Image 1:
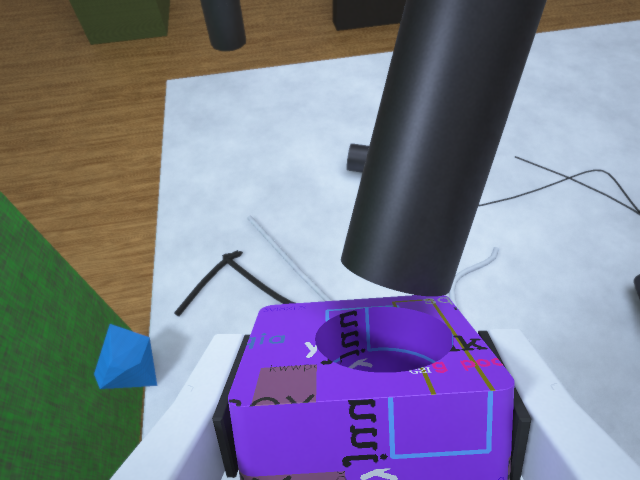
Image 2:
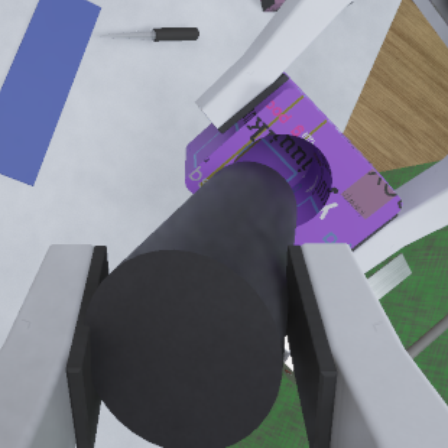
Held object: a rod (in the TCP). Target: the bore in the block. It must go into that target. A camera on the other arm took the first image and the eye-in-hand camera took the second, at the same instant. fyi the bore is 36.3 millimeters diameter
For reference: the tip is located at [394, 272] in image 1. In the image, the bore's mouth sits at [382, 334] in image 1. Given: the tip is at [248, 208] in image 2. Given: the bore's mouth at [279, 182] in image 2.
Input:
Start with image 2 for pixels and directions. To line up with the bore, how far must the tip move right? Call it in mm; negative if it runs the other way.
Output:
+13

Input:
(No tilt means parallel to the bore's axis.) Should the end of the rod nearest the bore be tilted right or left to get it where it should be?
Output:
left

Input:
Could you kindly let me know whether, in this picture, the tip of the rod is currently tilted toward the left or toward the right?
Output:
The tip is tilted toward the right.

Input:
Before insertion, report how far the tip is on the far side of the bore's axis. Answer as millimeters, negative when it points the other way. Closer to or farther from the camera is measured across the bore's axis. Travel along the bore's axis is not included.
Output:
0

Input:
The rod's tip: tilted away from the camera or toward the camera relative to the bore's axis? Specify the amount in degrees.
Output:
Away, 15.8°

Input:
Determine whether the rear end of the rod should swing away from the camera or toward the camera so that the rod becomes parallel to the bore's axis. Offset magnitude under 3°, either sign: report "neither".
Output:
Away
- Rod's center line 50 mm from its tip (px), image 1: [446, 92]
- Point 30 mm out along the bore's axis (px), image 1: [377, 225]
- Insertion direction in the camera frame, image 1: [0.08, 0.97, 0.24]
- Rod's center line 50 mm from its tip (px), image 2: [228, 249]
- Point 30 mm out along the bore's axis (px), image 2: [294, 221]
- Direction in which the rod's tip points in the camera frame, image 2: [0.27, -0.03, 0.96]
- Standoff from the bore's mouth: 13 mm
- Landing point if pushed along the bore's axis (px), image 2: [244, 192]
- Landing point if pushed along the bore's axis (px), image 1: [395, 314]

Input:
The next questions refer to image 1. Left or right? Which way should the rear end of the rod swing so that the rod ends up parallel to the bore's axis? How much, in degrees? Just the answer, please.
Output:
Left, 17.1°

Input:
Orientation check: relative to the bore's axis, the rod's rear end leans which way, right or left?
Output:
Right
